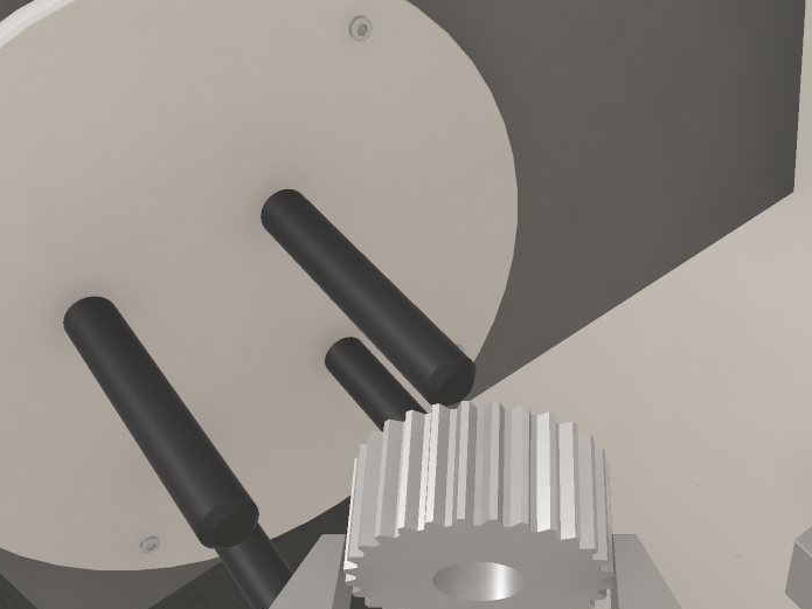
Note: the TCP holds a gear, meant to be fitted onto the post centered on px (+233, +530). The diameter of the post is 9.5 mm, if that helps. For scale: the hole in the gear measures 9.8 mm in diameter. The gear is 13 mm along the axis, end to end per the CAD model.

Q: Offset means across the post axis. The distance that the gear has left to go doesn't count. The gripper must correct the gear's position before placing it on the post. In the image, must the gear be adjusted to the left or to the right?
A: To the left
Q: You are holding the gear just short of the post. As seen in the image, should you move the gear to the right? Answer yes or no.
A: No
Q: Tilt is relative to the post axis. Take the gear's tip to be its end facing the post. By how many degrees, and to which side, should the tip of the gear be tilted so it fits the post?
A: 37° to the left
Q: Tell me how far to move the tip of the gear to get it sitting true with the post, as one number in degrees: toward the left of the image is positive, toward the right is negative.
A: 37°
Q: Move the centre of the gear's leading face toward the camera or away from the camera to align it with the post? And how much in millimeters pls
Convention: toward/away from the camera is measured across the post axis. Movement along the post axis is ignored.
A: 24.7 mm away
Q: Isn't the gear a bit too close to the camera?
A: Yes
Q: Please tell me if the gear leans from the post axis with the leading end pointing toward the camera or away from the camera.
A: Toward
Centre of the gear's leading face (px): [482, 472]
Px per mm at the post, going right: 7.1
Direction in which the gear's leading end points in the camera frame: [0.00, -0.85, 0.53]
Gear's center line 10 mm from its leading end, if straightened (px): [535, 528]
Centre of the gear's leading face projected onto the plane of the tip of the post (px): [326, 304]
